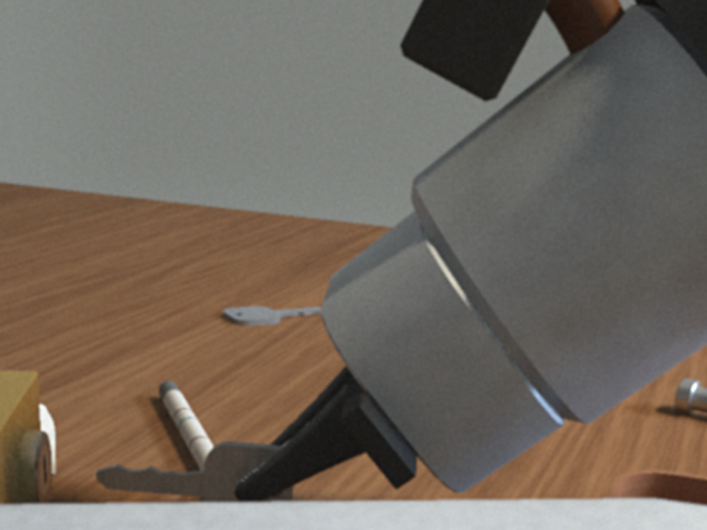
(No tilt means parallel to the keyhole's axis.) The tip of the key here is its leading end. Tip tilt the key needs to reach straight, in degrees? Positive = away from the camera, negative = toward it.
-5°

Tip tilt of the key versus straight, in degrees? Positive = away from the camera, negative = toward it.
+5°

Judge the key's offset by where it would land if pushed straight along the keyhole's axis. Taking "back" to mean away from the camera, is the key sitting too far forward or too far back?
too far back

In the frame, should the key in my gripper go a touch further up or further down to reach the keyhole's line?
up

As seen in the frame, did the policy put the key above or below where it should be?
Below

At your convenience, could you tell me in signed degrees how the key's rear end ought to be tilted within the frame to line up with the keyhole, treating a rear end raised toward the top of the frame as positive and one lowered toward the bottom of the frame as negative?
+3°
